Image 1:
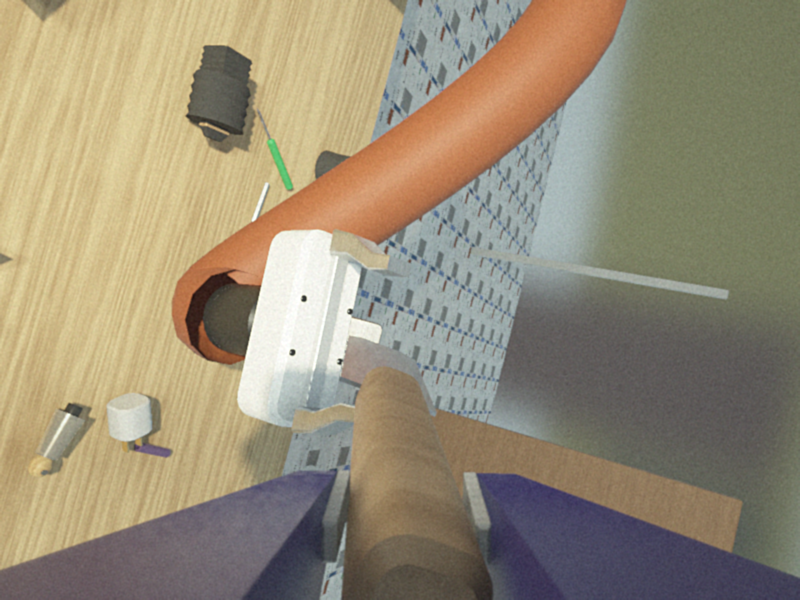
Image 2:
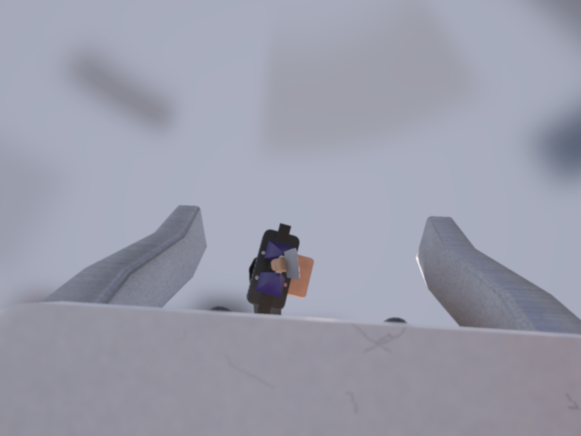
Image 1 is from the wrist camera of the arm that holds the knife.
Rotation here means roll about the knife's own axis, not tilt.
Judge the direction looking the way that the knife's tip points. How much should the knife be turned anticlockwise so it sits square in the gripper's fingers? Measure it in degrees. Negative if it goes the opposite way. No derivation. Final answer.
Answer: 21
